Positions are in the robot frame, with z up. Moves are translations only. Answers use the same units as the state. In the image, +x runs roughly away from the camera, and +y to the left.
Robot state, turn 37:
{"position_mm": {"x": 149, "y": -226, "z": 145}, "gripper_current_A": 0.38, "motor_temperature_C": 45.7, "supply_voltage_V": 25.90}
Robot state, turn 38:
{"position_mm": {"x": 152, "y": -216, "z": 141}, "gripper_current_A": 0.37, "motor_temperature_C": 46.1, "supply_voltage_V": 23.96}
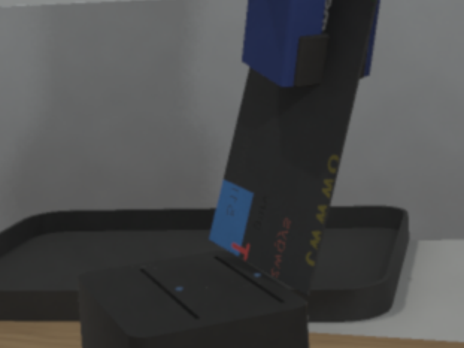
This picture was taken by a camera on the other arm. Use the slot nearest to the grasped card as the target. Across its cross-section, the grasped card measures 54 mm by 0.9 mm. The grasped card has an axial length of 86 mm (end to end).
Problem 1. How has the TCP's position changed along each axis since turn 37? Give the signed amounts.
{"x": 3, "y": 10, "z": -4}

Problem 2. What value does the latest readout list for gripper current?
0.37 A

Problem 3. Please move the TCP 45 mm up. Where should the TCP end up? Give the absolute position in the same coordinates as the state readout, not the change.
{"x": 152, "y": -216, "z": 186}
